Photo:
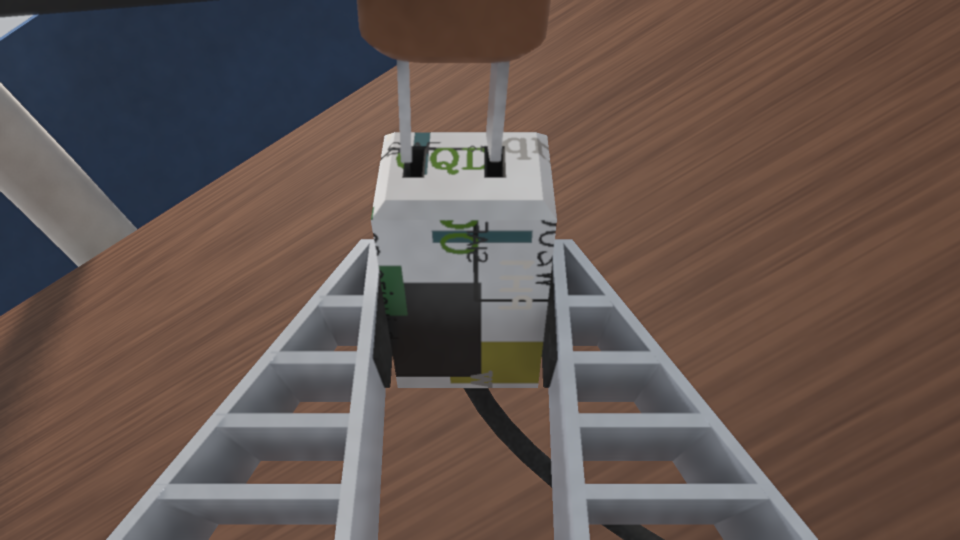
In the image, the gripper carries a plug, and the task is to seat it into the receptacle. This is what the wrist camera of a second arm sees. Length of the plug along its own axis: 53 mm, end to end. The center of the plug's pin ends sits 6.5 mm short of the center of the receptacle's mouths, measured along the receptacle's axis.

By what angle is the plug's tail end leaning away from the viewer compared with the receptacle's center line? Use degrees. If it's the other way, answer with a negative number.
0
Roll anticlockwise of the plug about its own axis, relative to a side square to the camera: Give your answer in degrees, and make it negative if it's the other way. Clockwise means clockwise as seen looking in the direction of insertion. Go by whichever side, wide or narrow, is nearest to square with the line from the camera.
+4
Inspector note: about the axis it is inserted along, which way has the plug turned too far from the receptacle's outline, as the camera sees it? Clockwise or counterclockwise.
counterclockwise
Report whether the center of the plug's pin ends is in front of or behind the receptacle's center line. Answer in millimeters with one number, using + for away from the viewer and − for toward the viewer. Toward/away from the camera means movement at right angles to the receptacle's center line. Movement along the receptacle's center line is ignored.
-6
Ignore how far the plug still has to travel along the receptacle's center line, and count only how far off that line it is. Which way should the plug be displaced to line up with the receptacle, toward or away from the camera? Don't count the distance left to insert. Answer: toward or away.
away
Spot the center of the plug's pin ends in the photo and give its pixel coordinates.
(449, 150)
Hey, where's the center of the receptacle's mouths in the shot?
(454, 161)
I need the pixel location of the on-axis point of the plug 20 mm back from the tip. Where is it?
(453, 18)
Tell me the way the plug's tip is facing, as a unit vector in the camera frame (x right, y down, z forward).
[-0.05, 0.69, 0.72]
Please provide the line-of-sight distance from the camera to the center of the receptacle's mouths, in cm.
10.8 cm
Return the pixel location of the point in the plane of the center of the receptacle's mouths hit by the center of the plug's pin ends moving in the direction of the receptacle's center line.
(451, 185)
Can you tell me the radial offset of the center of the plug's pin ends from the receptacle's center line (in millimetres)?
6 mm
